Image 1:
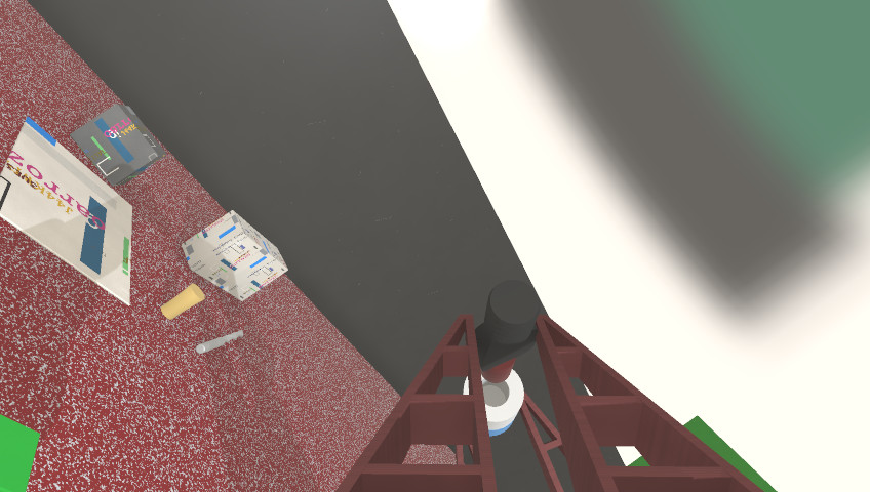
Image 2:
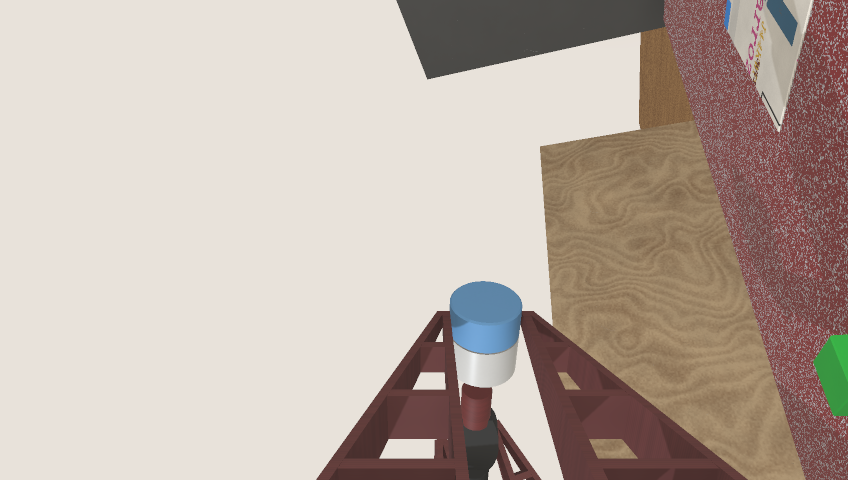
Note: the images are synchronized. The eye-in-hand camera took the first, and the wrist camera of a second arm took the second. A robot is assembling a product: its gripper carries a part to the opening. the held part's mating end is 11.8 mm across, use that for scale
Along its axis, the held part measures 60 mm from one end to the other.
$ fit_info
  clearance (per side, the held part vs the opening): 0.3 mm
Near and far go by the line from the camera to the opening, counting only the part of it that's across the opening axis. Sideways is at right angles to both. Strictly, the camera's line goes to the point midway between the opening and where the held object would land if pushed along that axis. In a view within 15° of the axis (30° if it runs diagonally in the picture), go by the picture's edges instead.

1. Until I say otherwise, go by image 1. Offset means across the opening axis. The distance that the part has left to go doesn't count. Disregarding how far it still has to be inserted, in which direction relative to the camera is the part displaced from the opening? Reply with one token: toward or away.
away

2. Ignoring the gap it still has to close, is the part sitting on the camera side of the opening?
No

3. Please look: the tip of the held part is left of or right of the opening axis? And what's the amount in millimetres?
2 mm left

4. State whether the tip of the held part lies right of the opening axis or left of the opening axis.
Left
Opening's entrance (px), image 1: (493, 391)
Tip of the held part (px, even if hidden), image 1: (494, 368)
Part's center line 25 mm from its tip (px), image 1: (501, 344)
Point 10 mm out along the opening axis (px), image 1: (496, 383)
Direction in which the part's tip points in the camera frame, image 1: [0.01, 0.51, 0.86]
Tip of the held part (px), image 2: (477, 388)
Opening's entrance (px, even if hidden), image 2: (481, 362)
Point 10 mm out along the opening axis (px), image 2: (480, 382)
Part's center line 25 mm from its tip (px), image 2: (474, 432)
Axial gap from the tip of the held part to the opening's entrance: 17 mm
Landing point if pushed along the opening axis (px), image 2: (479, 354)
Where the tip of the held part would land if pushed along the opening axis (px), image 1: (491, 381)

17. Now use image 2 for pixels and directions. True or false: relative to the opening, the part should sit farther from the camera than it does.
False

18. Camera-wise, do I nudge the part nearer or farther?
nearer
